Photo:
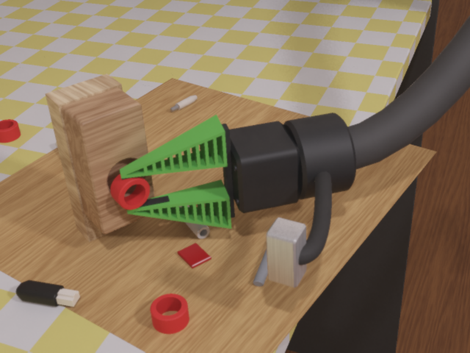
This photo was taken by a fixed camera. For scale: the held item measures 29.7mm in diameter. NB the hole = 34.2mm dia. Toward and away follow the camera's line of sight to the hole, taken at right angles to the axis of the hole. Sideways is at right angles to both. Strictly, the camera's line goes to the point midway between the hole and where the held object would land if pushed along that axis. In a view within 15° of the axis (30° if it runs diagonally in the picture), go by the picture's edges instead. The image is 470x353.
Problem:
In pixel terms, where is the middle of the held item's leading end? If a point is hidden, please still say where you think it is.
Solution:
[126, 186]
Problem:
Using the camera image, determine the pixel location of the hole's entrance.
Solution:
[126, 177]
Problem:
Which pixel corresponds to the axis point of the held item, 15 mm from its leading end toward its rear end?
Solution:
[134, 194]
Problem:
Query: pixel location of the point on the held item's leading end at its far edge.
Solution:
[135, 195]
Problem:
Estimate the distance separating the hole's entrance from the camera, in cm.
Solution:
57.1 cm
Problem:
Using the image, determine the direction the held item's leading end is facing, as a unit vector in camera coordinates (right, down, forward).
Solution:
[-0.58, -0.44, 0.68]
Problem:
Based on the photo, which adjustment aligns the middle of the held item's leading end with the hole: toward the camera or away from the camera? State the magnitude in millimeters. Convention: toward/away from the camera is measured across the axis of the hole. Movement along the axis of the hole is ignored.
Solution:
Toward, 5.9 mm
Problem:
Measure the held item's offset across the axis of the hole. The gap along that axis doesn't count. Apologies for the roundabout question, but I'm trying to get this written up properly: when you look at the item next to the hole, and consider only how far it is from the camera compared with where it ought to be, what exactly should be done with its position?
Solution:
Move it closer to the camera
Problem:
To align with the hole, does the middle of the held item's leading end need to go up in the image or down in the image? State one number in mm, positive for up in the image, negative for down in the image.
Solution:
5.6
